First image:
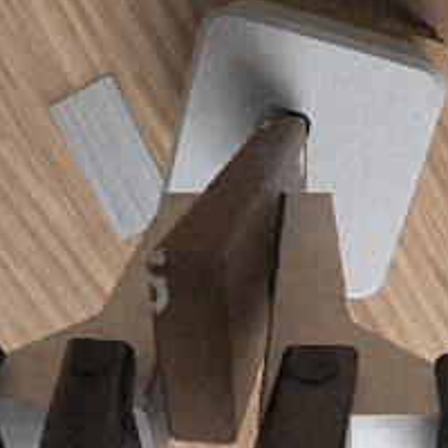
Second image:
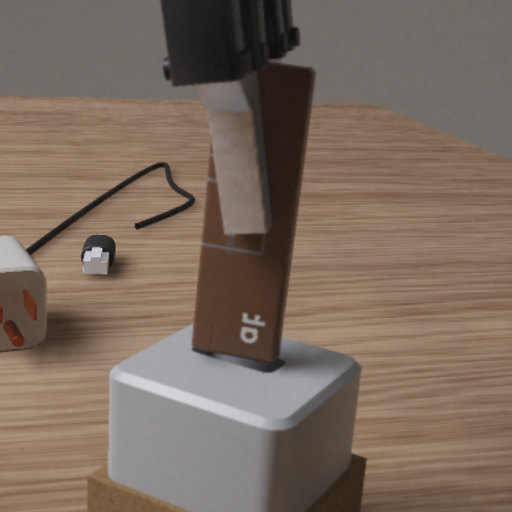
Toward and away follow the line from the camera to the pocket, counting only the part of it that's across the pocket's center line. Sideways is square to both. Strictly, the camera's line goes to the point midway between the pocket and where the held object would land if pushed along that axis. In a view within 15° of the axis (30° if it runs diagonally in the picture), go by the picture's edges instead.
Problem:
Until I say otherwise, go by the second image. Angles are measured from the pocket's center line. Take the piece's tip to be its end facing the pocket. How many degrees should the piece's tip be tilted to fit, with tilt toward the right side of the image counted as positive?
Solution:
2°
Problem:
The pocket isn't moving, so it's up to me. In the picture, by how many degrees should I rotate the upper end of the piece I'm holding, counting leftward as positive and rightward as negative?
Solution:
2°
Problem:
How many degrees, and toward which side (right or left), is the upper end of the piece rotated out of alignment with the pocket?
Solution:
2° to the right
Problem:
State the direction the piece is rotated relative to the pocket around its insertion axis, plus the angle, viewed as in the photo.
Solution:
counterclockwise, 16°
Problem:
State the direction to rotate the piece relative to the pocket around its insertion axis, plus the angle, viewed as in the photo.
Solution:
clockwise, 16°
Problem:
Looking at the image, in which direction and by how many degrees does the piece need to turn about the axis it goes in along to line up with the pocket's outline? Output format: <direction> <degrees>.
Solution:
clockwise 16
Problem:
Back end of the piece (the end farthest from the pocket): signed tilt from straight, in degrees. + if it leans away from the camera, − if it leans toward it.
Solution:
2°
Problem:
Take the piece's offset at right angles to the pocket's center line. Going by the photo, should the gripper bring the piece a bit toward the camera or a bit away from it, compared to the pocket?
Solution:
A bit away from the camera, 3.0 mm.
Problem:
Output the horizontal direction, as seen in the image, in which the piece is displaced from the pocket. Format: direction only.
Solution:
left
